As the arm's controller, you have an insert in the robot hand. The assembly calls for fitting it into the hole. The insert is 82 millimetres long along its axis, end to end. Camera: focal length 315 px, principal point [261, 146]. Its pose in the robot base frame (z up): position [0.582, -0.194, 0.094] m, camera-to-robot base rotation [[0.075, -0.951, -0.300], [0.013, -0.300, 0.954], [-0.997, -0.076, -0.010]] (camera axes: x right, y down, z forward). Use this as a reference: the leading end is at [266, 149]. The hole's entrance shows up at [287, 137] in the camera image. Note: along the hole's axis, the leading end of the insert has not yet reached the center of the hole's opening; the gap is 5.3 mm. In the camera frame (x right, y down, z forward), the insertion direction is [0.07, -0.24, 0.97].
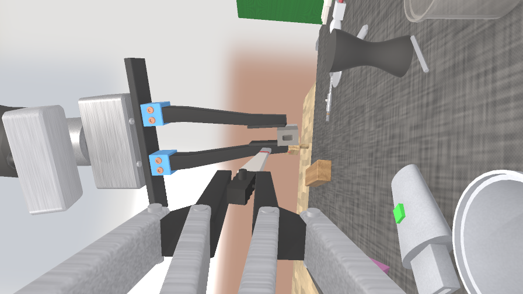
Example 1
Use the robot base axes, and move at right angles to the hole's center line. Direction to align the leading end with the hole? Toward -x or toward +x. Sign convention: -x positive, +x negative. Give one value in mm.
-8.5
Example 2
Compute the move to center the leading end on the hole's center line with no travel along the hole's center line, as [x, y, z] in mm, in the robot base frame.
[8.5, -0.3, -13.6]
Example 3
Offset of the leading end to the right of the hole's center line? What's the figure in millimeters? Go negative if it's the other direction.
-14.3
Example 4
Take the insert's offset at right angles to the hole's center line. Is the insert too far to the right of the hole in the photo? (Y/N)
N
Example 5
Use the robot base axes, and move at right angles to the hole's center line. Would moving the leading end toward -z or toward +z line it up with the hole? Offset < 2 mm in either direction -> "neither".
-z
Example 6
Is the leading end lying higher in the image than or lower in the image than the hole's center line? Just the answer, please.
Lower
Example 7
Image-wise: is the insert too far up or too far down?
Too far down
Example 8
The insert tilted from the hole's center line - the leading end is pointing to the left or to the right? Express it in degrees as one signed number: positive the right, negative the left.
7
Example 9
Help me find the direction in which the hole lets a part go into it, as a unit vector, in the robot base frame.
[-0.06, 1.00, -0.06]
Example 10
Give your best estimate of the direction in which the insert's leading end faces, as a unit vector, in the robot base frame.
[-0.04, 0.98, -0.17]
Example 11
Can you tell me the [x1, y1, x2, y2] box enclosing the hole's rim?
[282, 135, 293, 140]
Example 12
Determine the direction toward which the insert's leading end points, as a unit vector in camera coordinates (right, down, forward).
[0.18, -0.24, 0.95]
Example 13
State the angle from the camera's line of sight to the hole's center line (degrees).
12
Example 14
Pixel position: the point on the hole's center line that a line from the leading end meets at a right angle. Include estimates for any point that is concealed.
[287, 139]
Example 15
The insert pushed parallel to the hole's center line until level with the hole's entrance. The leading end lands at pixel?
[267, 147]
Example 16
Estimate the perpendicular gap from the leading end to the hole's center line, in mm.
16.1
